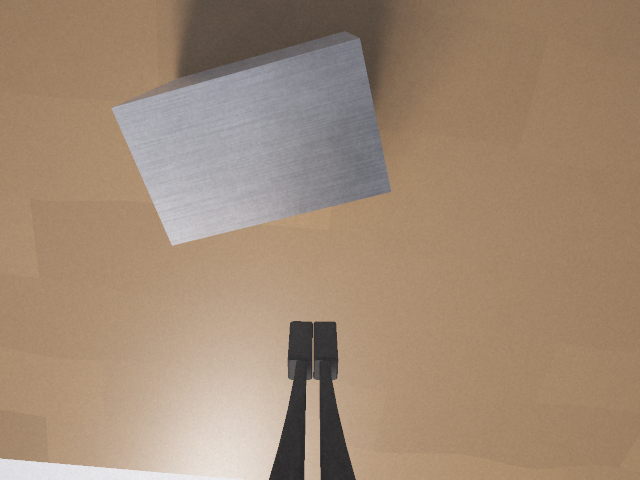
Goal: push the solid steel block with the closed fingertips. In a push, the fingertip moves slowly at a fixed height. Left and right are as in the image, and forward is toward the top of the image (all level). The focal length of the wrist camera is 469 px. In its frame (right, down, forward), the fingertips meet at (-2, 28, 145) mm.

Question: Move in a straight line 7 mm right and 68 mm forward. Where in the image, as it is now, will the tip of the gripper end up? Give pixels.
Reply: (339, 106)

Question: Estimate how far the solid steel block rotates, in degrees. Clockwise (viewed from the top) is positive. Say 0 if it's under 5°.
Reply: -37
